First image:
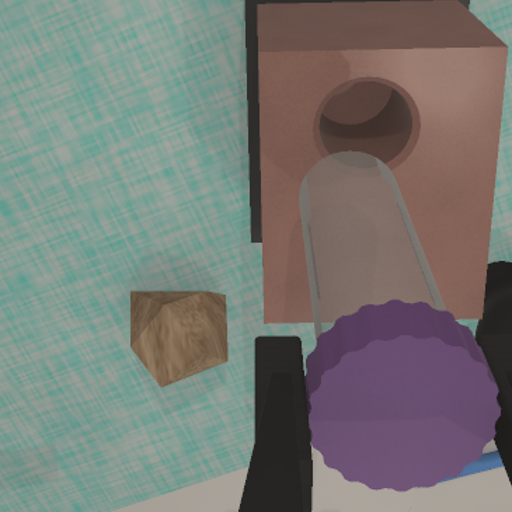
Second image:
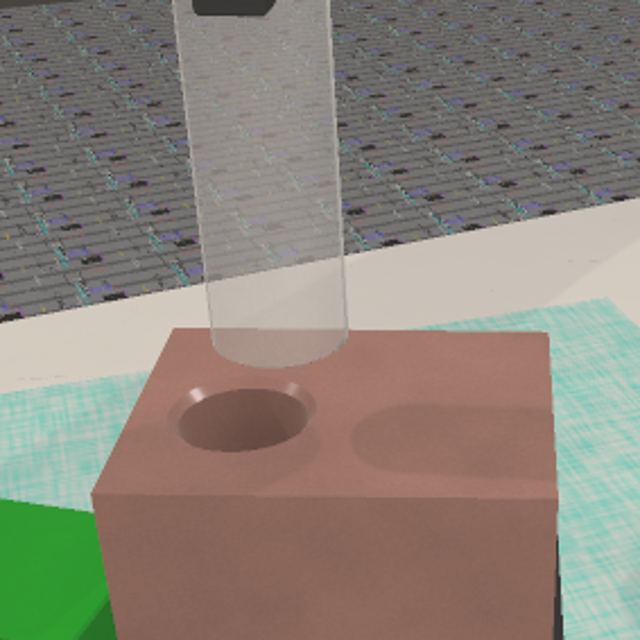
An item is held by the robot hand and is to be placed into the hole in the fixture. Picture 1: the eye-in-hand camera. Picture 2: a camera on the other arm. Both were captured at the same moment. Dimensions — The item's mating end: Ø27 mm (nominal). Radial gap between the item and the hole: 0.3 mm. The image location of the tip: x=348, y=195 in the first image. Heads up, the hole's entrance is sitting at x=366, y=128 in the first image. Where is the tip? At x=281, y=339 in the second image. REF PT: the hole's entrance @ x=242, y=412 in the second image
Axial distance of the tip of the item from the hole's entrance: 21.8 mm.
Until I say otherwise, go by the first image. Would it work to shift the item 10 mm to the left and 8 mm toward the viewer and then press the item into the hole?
Not yet. That move goes the wrong way. Move the item 10 mm to the right and 8 mm toward the viewer. Then slide it straight in.

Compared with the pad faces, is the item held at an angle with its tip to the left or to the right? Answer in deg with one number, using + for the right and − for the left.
0
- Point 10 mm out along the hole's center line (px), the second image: x=238, y=371
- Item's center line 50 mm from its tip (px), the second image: x=259, y=94
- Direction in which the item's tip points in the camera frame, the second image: [-0.02, 0.86, 0.50]
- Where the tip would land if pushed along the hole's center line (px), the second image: x=289, y=431
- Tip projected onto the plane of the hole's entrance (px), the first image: x=340, y=163

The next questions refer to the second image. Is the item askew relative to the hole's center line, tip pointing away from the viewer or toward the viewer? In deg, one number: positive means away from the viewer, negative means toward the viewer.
0

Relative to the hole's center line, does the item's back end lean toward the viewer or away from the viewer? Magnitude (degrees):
0°
